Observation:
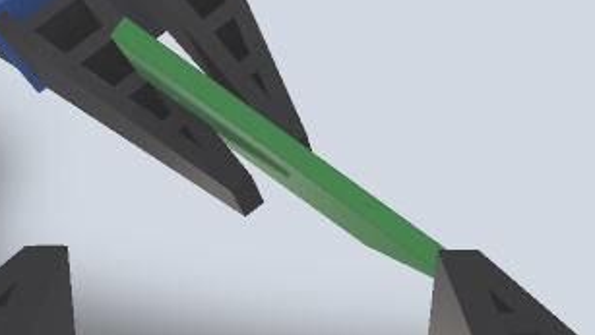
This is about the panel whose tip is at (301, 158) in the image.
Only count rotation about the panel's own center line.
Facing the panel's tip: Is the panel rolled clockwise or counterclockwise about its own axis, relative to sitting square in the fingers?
counterclockwise
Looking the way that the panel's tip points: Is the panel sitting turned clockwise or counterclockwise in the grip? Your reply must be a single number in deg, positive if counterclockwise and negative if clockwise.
-17
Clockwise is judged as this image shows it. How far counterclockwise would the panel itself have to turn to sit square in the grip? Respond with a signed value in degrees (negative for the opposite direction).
-17
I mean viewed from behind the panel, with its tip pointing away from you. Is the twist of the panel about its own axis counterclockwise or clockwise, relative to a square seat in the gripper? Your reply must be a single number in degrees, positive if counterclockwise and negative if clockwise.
-17
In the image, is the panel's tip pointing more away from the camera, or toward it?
toward
